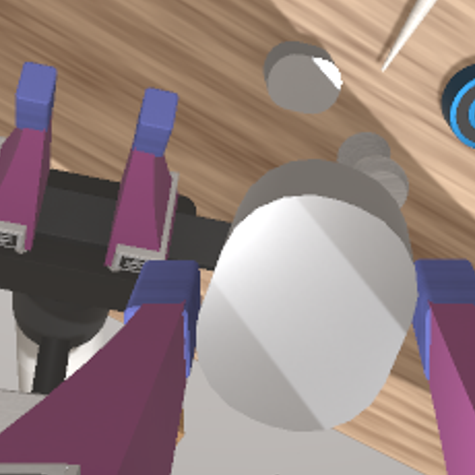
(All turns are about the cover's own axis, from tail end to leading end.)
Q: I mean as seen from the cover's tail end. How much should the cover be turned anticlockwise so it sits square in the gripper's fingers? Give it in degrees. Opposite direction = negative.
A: 21
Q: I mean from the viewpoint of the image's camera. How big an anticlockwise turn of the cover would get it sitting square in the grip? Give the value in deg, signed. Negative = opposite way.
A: 21
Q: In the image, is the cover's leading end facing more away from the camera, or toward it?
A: Away
